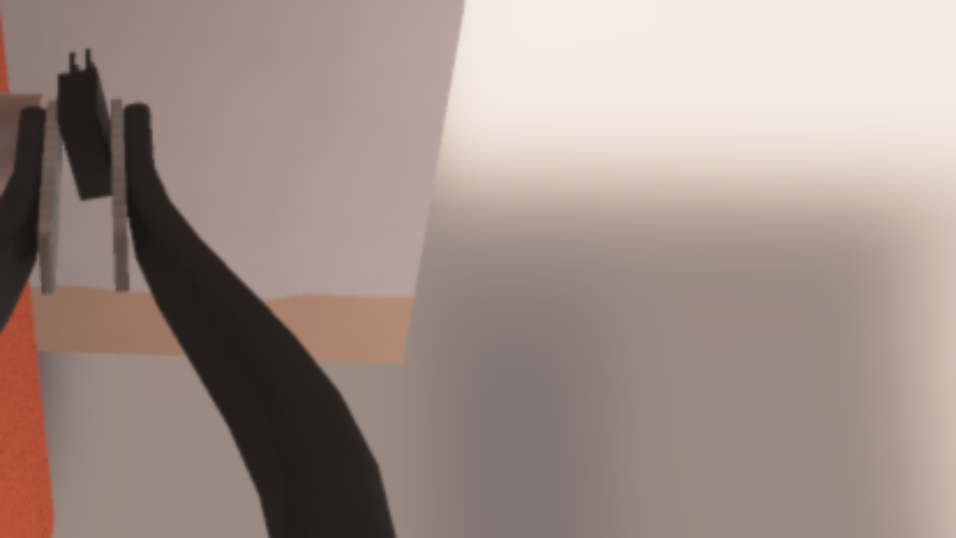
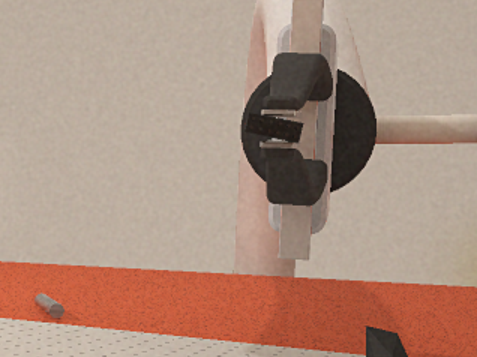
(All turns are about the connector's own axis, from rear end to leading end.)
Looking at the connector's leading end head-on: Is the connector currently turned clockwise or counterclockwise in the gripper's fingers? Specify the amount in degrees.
clockwise, 10°
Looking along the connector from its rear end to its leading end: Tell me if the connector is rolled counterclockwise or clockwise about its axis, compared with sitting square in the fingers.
counterclockwise
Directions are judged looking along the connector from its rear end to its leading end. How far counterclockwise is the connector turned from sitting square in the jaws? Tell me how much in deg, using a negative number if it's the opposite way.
10
